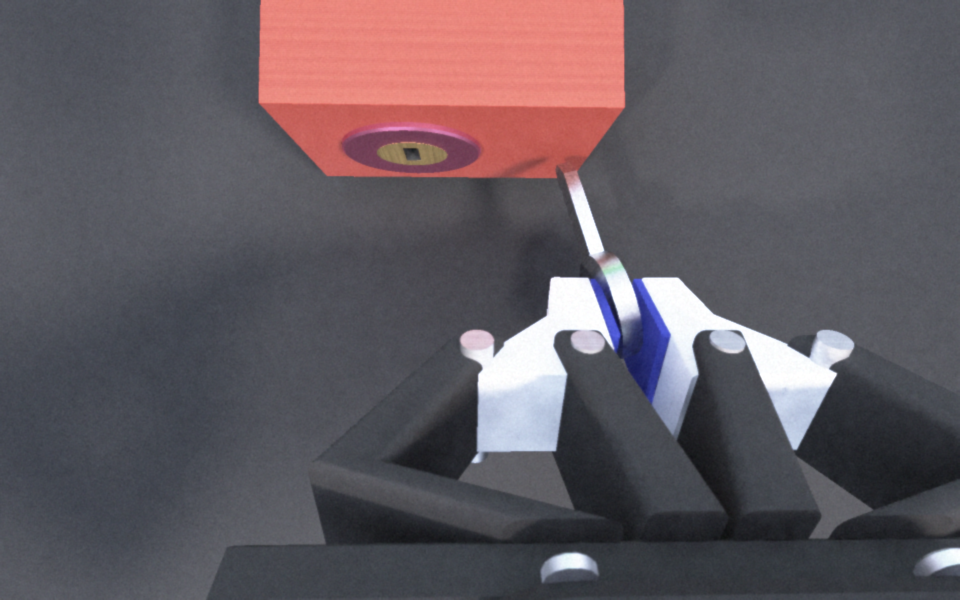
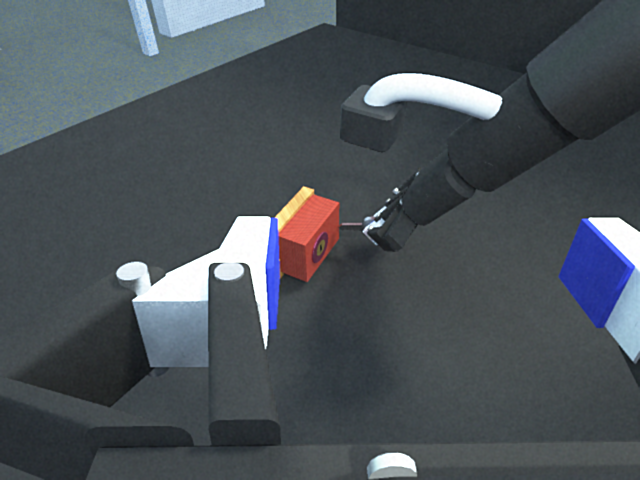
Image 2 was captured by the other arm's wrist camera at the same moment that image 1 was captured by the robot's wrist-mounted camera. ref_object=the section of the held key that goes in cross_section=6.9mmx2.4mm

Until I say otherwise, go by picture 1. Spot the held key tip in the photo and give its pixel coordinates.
(562, 165)
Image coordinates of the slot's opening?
(412, 154)
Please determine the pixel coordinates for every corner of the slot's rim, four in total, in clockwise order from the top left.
(402, 147), (418, 147), (421, 160), (407, 160)
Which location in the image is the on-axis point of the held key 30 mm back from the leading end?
(612, 317)
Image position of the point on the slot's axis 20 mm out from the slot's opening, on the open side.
(411, 262)
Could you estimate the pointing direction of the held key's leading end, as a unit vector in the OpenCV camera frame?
[-0.27, -0.94, 0.19]
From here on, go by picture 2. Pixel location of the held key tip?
(339, 227)
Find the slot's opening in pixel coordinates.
(320, 247)
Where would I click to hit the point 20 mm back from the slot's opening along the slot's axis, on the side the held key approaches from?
(344, 256)
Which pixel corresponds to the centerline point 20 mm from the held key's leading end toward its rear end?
(363, 227)
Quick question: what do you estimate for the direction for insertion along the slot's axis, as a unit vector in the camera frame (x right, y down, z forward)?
[-0.88, -0.31, 0.37]
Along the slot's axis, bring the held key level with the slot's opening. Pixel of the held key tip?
(337, 226)
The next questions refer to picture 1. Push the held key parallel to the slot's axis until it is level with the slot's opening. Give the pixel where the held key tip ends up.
(562, 157)
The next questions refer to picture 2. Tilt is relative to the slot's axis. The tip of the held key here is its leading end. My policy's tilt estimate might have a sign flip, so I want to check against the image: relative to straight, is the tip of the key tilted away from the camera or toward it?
The tip is tilted toward the camera.
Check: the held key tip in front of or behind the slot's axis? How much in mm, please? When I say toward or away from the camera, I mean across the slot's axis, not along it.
behind, 19.8 mm
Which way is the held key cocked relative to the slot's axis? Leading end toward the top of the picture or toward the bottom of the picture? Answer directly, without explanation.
down
